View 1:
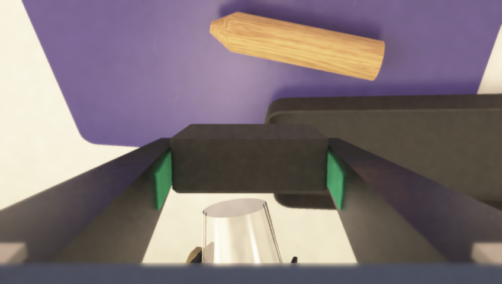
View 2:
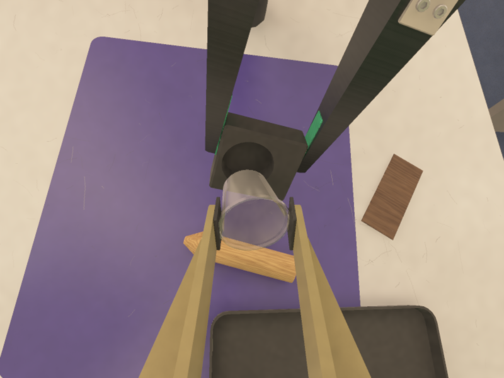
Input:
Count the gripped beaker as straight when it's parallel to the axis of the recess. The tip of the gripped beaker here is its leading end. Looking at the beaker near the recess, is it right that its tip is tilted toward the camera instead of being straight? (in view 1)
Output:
No

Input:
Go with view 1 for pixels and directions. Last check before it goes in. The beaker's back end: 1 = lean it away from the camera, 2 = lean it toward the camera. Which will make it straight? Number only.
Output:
1

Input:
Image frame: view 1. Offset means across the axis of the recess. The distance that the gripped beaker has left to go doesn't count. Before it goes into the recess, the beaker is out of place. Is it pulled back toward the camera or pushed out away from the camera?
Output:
Pushed out

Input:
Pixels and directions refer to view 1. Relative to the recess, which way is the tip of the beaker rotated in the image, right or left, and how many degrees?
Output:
Left, 7 degrees

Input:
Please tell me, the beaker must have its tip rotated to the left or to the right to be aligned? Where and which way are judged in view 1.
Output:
To the right.
